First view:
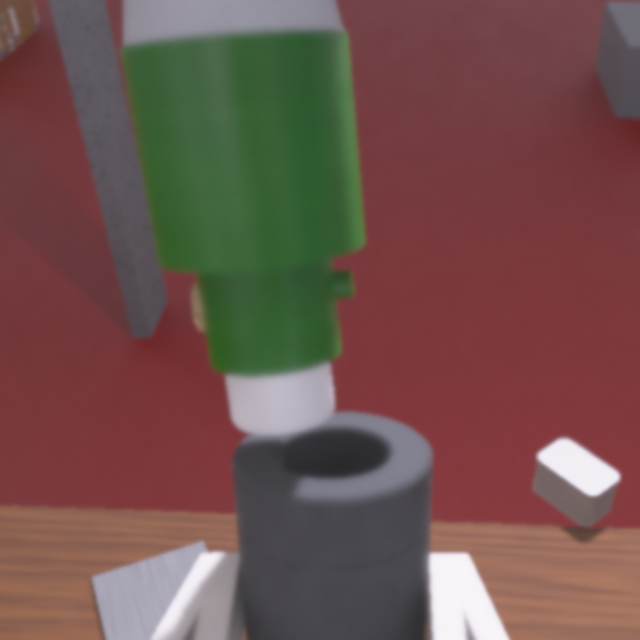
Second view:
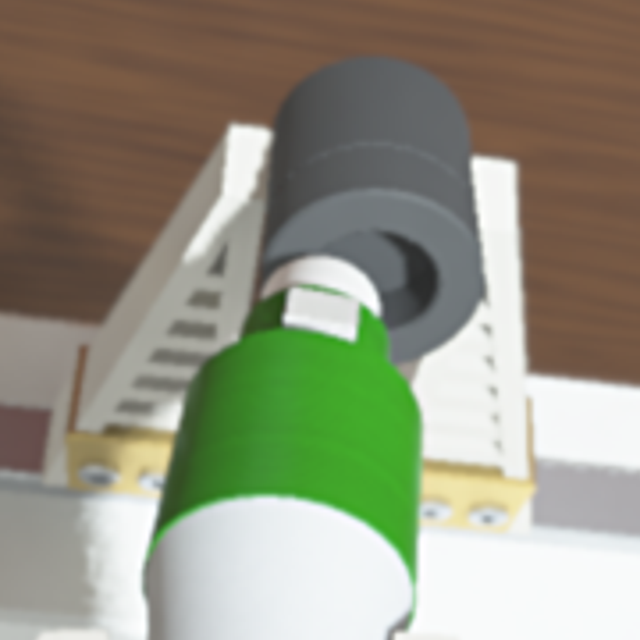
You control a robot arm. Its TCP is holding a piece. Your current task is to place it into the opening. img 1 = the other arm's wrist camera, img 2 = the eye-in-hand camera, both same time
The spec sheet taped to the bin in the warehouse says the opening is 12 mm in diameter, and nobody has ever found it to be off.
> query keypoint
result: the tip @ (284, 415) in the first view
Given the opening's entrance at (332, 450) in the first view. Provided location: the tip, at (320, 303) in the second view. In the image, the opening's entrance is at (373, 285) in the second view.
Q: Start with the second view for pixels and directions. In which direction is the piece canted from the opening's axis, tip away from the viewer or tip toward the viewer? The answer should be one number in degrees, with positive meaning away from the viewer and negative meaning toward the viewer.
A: +3
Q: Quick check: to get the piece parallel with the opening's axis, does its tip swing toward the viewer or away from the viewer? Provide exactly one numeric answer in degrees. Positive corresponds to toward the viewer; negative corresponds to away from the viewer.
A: +3
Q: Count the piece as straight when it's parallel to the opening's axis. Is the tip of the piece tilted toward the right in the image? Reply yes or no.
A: yes
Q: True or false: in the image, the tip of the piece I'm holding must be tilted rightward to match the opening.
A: False
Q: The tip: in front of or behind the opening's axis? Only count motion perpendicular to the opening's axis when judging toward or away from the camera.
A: In front
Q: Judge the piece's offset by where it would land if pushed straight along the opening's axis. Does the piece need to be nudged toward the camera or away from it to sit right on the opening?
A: Away from it
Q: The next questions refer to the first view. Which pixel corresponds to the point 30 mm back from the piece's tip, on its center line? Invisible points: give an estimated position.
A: (244, 108)
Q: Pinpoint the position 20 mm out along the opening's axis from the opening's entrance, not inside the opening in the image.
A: (328, 263)
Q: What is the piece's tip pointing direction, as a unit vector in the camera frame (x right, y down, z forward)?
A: [0.07, 0.93, 0.37]
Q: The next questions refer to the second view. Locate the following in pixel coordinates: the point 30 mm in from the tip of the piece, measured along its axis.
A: (286, 540)
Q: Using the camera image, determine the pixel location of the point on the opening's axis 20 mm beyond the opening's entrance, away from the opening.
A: (377, 435)
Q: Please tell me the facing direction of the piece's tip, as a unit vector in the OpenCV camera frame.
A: [0.06, -0.63, 0.77]
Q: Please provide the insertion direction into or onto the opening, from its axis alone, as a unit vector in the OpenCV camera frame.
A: [-0.01, -0.68, 0.74]
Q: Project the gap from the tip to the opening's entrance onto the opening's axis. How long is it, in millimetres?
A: 4 mm
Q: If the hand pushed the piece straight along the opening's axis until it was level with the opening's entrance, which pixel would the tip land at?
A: (320, 276)
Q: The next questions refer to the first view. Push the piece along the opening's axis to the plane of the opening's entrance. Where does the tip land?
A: (285, 449)
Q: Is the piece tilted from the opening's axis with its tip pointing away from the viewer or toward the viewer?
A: Toward
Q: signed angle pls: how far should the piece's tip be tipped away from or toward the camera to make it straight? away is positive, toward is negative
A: +3°
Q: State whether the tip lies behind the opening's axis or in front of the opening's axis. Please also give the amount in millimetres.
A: Behind, 1 mm
